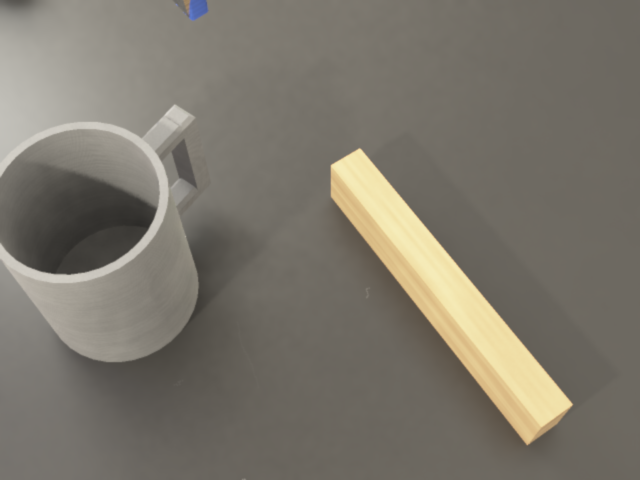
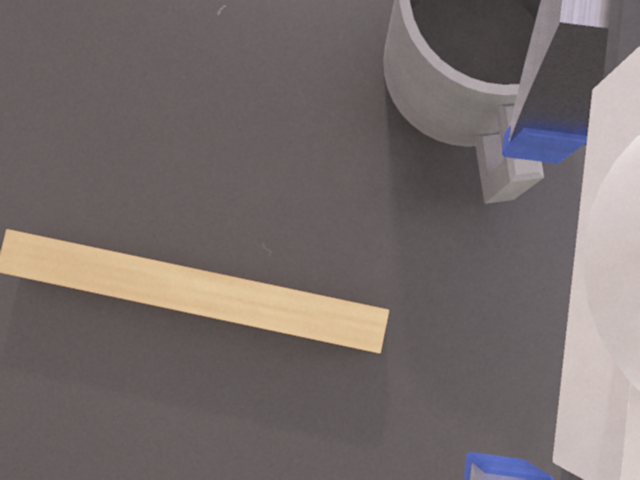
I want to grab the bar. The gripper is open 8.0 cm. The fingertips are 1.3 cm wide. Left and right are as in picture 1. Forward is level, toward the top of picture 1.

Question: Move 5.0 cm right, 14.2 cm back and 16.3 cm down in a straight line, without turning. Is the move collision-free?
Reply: No.
